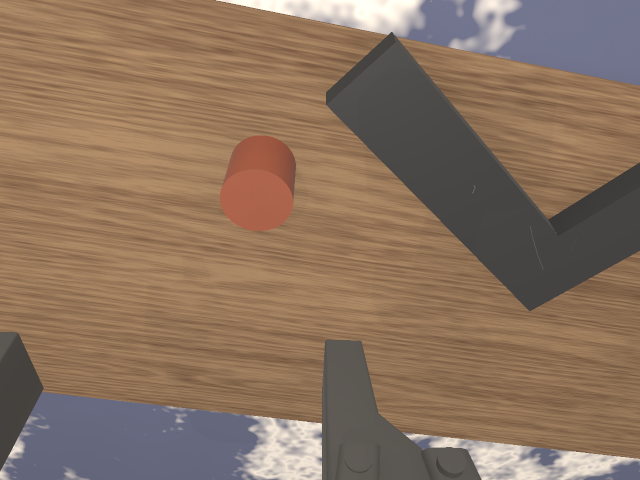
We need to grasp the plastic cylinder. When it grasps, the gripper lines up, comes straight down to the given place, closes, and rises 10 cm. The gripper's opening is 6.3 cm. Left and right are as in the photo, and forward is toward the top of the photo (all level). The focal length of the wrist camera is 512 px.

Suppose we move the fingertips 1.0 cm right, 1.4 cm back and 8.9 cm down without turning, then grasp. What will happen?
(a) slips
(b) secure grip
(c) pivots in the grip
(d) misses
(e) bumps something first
b

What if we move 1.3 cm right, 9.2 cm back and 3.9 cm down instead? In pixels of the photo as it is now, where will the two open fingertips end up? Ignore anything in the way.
(191, 439) and (354, 442)

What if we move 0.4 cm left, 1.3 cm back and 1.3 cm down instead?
(54, 354) and (305, 360)

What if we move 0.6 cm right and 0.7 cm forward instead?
(47, 338) and (351, 346)

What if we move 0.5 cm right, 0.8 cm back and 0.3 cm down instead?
(72, 375) and (345, 381)
